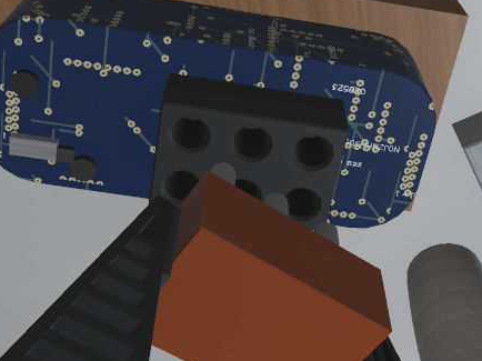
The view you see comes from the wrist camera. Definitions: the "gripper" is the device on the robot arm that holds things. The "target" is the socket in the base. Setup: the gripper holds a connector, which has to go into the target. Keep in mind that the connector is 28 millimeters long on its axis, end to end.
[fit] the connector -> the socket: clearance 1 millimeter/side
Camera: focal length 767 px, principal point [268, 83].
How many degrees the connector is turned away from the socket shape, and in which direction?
25° clockwise
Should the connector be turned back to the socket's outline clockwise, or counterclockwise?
counterclockwise
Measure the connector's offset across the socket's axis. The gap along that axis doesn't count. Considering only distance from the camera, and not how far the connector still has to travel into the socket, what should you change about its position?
Move it closer to the camera
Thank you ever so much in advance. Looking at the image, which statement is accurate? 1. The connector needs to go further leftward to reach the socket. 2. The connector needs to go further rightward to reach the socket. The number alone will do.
1
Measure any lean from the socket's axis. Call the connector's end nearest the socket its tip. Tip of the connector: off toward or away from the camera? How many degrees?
Toward, 2°
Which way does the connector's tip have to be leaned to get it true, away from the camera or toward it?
Away
